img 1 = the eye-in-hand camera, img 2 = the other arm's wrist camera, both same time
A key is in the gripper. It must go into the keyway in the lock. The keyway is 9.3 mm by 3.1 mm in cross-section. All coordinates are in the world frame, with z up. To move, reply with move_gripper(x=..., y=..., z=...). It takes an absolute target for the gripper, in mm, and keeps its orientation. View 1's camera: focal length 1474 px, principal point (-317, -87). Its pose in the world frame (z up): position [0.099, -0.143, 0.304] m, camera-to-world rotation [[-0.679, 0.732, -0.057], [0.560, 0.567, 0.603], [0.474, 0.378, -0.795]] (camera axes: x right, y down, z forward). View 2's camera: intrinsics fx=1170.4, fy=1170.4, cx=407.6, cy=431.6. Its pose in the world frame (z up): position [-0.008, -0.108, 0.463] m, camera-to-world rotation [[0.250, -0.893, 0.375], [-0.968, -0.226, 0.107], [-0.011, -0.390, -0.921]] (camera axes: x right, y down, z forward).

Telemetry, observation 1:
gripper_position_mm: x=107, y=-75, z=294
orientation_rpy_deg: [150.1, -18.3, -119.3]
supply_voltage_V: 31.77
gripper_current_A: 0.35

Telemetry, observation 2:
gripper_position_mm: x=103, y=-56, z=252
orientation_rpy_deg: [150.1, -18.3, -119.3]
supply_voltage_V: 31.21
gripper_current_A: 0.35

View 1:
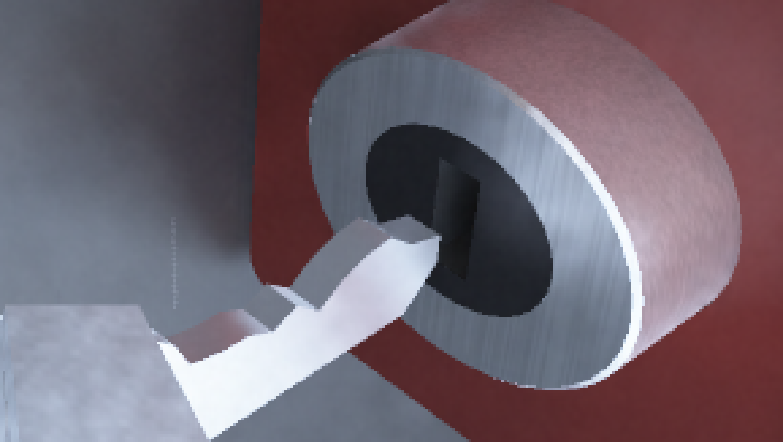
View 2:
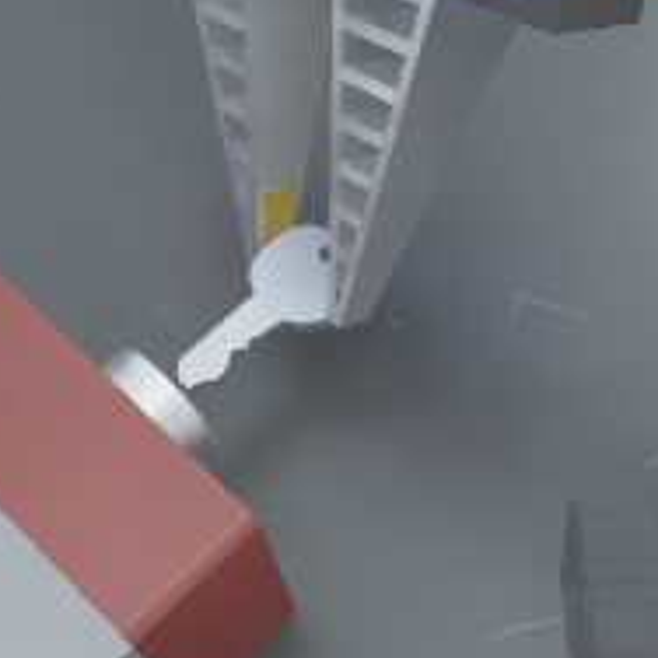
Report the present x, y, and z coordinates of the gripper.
x=103, y=-56, z=252

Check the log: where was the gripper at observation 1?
x=107, y=-75, z=294

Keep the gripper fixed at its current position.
move_gripper(x=103, y=-56, z=252)
